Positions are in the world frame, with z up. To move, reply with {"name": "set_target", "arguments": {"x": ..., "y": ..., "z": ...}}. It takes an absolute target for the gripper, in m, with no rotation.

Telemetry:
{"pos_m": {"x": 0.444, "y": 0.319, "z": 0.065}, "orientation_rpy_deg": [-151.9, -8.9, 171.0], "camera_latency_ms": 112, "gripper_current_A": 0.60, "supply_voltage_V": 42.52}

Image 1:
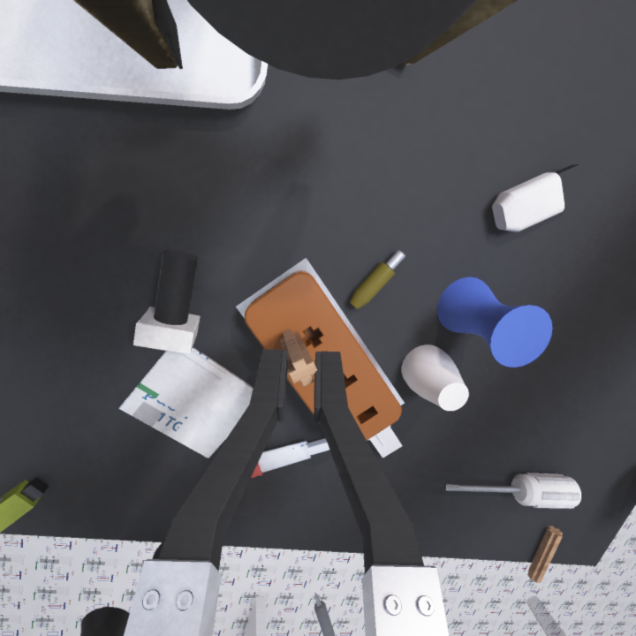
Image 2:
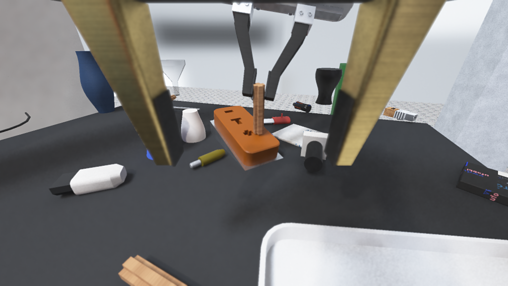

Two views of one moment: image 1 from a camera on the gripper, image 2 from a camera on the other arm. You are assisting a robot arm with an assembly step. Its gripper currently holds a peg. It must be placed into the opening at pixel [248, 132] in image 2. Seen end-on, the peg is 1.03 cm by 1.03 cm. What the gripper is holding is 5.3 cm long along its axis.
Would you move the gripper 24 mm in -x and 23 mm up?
{"name": "set_target", "arguments": {"x": 0.420, "y": 0.319, "z": 0.088}}
